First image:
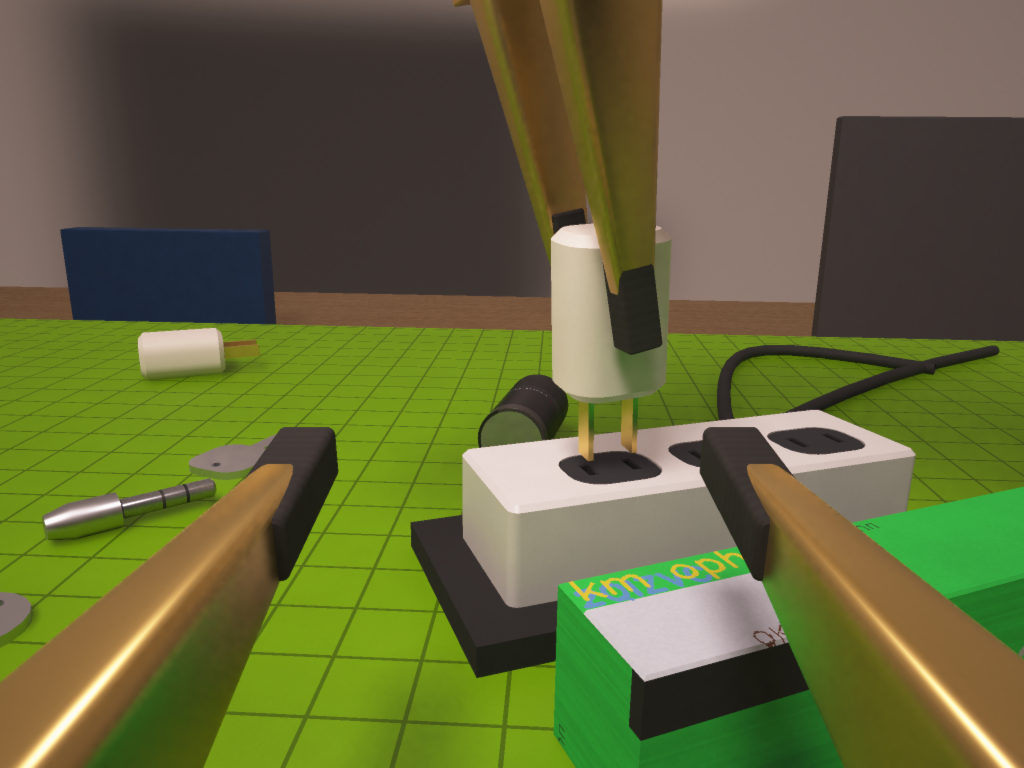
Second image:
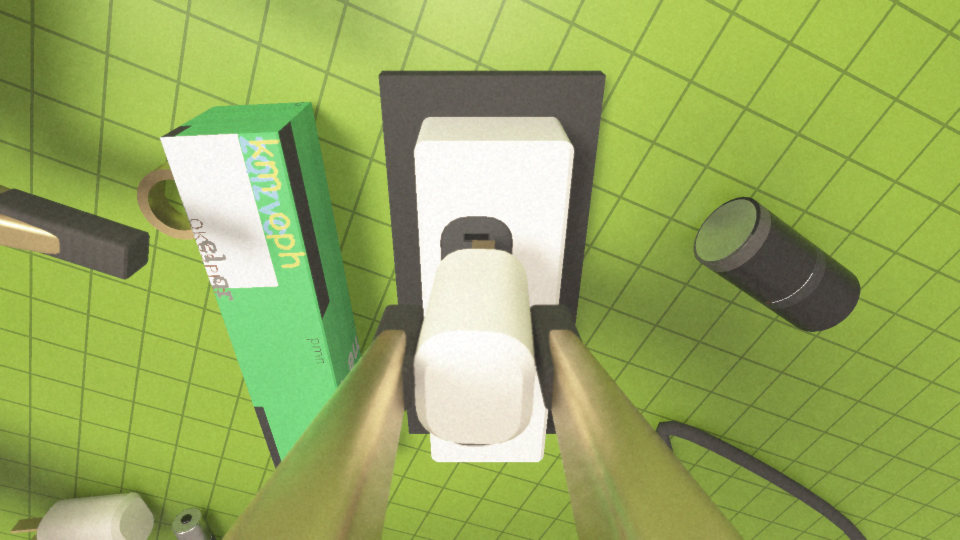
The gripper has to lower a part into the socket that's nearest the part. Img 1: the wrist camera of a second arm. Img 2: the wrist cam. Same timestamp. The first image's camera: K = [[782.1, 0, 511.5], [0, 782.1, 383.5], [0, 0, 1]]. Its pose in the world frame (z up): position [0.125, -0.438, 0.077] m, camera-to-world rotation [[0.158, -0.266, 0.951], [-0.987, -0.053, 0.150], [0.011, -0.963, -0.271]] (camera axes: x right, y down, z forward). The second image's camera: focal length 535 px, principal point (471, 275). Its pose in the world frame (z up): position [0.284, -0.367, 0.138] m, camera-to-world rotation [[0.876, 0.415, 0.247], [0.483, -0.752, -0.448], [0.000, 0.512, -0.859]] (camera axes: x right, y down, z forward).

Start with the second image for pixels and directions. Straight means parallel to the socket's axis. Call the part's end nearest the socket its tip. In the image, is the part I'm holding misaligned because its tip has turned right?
Yes

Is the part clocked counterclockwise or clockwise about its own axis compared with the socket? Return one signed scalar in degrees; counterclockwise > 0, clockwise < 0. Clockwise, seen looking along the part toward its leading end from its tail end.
0

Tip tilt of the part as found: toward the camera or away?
As found, the tip is tilted 3° away from the camera.
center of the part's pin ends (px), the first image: (607, 453)
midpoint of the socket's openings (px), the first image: (610, 466)
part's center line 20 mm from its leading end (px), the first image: (608, 383)
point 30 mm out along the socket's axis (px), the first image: (615, 357)
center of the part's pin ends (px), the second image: (483, 262)
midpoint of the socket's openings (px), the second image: (476, 256)
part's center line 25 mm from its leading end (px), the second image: (480, 306)
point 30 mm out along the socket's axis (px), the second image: (477, 315)
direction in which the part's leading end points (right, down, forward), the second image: [0.05, -0.46, 0.89]
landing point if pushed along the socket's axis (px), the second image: (483, 257)
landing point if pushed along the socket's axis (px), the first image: (606, 464)
